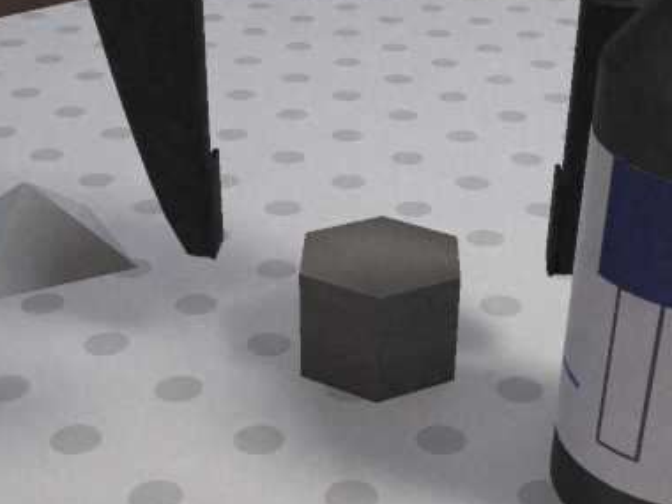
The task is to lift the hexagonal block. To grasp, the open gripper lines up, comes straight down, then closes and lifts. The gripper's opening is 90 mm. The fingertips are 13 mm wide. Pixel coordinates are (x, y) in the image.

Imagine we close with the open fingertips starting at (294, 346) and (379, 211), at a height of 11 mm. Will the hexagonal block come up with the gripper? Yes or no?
No
